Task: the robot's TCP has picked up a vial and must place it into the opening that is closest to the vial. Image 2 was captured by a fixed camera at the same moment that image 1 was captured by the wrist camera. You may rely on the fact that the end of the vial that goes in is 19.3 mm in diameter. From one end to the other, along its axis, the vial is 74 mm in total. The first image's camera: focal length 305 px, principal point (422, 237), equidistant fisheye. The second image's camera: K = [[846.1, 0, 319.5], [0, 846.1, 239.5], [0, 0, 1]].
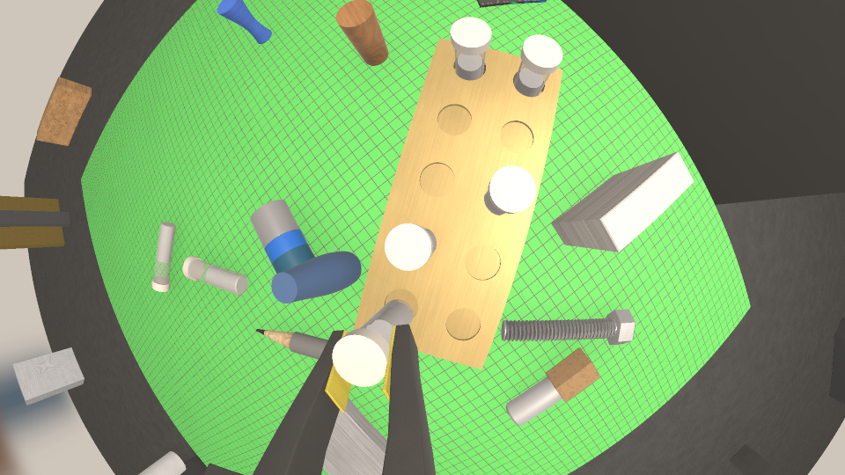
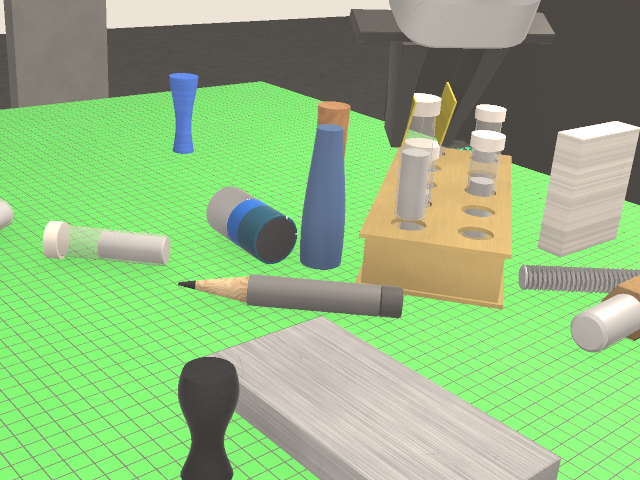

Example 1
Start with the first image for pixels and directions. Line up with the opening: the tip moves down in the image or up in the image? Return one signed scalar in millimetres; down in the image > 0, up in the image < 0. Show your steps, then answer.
Tip at (398, 313), opening at (401, 305)
Gap along the axis ≈ 6.4 mm
Pushed straight in, it lands at (400, 311)
Its miss has a component of 5.6 px down in the image
Scale that way ≈ 1.5 px/mm
Offset = 5.6 / 1.5 = 3.7 mm
Answer: -3.7
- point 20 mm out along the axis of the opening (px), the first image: (394, 313)
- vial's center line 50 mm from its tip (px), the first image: (375, 341)
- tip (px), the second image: (409, 216)
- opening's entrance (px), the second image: (408, 224)
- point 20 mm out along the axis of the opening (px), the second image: (412, 193)
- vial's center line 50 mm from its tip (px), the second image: (417, 137)
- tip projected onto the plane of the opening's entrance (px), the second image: (408, 226)
